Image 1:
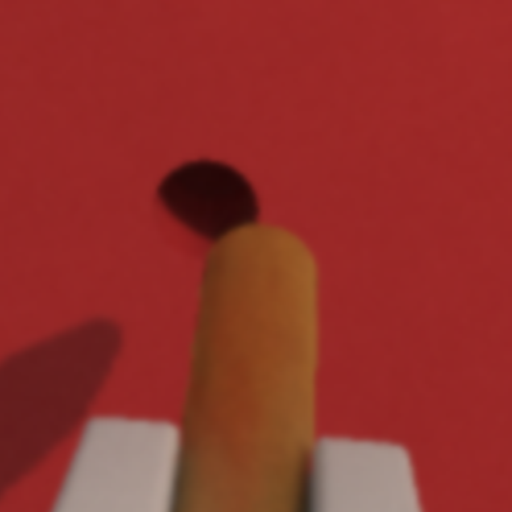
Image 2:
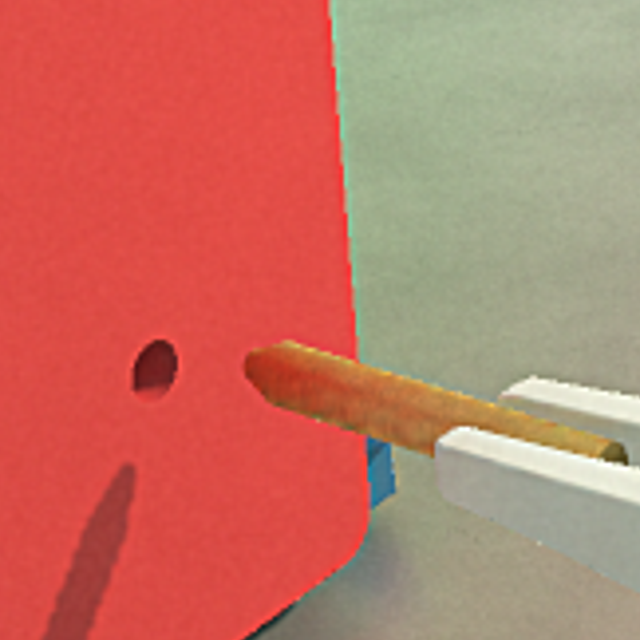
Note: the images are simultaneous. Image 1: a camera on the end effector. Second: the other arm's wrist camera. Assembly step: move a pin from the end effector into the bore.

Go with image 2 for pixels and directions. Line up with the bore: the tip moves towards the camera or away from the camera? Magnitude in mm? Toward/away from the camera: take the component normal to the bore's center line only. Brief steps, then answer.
Image 2: tip at [252, 364], bore at [154, 371]
Image 1: tip at [262, 251], bore at [205, 210]
Let g be the gap along the axis, d the offset away from image 2's camera, and s the offset downward in image 2
s ≈ -4.4 mm
In image 2 it looks 10.6 mm out along the axis: 0.77 g + 0.64 d + 0.01 s = 10.6
In image 1 it looks 4.2 mm across the axis (right is positive): 0.84 d - 0.54 s = 4.2
Solving: g = 12.0 mm, d = 2.2 mm
=> Towards, 2.2 mm
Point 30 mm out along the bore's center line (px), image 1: [179, 392]
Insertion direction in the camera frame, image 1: [0.06, -0.23, 0.97]
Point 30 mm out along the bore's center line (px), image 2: [351, 436]
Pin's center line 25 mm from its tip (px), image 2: [423, 418]
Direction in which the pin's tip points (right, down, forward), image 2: [-0.79, -0.27, 0.56]
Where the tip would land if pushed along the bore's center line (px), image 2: [177, 340]
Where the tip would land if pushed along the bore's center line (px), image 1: [267, 187]
